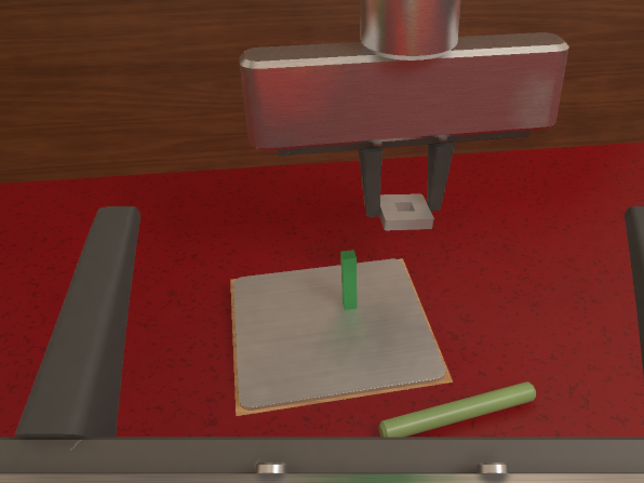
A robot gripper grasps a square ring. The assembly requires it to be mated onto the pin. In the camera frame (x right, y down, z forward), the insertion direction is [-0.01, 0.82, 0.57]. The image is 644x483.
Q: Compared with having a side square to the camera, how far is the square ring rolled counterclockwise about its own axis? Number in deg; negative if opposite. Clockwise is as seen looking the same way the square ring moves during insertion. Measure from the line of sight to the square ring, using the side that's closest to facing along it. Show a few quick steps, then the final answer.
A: Across its leading end, its midline runs from (379, 217) to (426, 216)
Square to the camera, that would run from (379, 213) to (427, 219)
So it's rolled about 16° counterclockwise
So: 16
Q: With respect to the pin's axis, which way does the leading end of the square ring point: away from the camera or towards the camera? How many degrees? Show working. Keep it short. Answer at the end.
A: If it were straight, the square ring would be seen about 58° from end-on
It's seen about 59° from end-on
Its rear end leans 59 - 58 = 1° away from the camera, so its leading end points towards the camera
So: 1° towards
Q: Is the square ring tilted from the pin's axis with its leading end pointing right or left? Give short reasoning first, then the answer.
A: Leading end at (403, 216)
10 mm back along its center line: (405, 201)
If it were straight, that would be at (403, 201)
The difference has a component of 1.4 px right
At about 1.8 px/mm, that's 1.4 / 1.8 = 0.8 mm
Its rear end leans asin(0.8 / 10) = 5° that way, so its leading end points left
So: Left
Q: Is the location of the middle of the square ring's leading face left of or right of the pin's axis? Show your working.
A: Leading end at (403, 216), pin at (348, 254)
Gap along the axis ≈ 4.8 mm
Pushed straight on, it lands at (403, 223)
Its miss has a component of 54.5 px right
Scale that way ≈ 1.82 px/mm
Offset = 54.5 / 1.82 = 29.9 mm
So: Right
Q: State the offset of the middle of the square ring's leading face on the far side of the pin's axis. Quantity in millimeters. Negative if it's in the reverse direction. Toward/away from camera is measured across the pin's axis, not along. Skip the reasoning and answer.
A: 30.1
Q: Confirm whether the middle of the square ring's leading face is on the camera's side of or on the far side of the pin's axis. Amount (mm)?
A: 30.1 mm to the far side
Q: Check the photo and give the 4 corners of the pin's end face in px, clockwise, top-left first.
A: (340, 251), (353, 250), (356, 257), (342, 259)
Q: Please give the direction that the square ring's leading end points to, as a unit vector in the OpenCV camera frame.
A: [-0.09, 0.83, 0.55]
